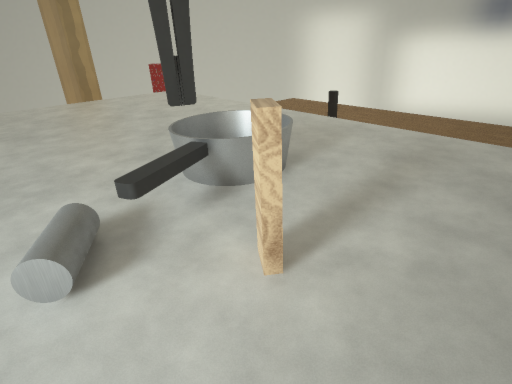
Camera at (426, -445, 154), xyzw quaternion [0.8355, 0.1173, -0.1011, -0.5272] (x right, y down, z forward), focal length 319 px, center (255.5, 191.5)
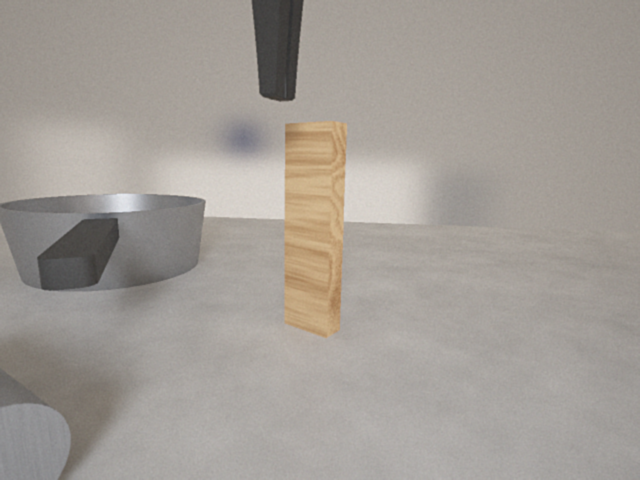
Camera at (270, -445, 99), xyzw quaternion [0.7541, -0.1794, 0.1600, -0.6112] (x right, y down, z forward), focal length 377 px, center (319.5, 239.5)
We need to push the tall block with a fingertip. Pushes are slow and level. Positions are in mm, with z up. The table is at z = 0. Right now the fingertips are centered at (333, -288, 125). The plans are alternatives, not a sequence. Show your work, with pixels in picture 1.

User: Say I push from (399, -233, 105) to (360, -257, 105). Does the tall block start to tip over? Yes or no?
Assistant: Center of mass: (267, 190)
Path: (316, 122) to (249, 129)
The push is 105 mm up, and the edge of the base is 7 mm past the center of mass.
Tipping takes table friction over about 0.1, and most tables have more.
Answer: Yes

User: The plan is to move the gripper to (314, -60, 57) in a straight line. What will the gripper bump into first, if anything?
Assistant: Path of the gripper's tip: (182, 104) to (266, 126)
Height above the table: 125 mm to 57 mm
Nothing is in the way.
Answer: Nothing

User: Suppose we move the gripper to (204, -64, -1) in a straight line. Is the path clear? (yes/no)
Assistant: Path of the gripper's tip: (182, 104) to (193, 165)
Height above the table: 125 mm to -1 mm
After 157 mm, a finger hits the pan at (192, 151).
Answer: no
